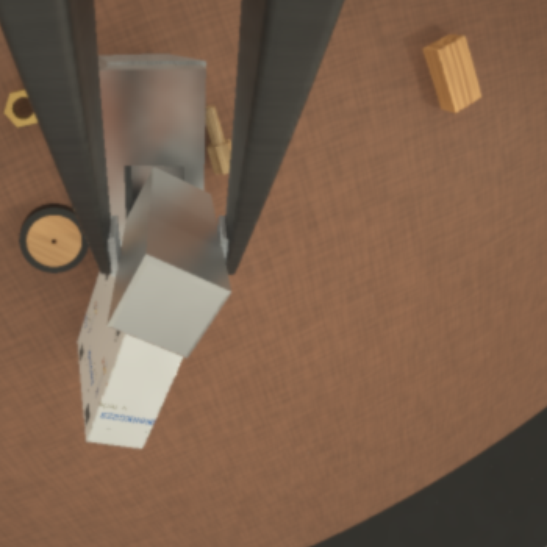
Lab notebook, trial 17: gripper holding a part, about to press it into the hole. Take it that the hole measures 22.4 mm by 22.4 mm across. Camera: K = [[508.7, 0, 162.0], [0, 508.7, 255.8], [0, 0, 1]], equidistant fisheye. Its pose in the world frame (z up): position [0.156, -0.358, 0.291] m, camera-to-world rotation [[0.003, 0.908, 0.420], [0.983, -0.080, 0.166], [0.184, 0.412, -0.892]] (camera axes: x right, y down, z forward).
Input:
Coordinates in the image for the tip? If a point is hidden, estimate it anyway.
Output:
[168, 205]
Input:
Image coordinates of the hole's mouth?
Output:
[154, 194]
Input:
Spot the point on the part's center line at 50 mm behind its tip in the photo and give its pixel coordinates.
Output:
[168, 276]
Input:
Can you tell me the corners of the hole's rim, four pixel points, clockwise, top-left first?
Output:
[124, 166], [184, 166], [183, 222], [125, 221]
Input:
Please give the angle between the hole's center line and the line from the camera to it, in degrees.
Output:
18°
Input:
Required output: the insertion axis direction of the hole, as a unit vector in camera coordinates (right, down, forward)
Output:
[0.03, -0.42, 0.91]
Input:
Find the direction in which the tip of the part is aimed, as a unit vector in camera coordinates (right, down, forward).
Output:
[0.01, -0.46, 0.89]
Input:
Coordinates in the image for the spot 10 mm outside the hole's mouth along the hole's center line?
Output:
[153, 203]
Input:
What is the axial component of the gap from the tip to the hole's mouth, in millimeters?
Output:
14 mm
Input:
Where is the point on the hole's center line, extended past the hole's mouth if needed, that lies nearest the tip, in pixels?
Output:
[152, 206]
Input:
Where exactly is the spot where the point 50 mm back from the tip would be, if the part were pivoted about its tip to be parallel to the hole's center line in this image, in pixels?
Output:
[163, 268]
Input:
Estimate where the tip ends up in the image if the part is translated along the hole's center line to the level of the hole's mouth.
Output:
[168, 193]
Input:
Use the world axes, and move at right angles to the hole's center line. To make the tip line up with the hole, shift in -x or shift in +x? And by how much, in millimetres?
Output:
0 mm
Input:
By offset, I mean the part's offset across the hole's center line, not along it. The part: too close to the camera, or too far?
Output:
Too close
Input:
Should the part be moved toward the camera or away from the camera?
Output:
away from the camera
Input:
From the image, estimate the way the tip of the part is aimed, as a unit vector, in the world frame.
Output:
[-0.05, 0.19, -0.98]
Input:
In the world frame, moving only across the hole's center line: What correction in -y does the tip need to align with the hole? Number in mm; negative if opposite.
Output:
5
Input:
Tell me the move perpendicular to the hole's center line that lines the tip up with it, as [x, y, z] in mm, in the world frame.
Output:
[0.4, -5.3, -1.2]
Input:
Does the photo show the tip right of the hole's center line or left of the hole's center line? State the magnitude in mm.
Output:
right, 5 mm
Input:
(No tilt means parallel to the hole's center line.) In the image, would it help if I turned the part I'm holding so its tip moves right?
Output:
Yes
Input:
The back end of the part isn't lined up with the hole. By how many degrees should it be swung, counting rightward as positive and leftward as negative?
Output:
-2°
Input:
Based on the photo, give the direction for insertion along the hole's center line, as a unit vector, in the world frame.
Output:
[0.00, 0.22, -0.98]
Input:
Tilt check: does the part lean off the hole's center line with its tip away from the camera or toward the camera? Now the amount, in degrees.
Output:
toward, 3°
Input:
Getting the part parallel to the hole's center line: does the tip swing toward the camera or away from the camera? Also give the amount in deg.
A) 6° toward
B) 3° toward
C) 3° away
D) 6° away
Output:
C
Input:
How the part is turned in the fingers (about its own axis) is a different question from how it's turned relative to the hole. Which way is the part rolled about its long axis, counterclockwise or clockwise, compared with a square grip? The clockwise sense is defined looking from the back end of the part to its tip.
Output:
clockwise
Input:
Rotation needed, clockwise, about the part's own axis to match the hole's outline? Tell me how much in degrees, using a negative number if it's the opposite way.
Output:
-27
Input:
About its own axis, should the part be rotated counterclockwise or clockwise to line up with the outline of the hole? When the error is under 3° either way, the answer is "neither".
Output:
counterclockwise
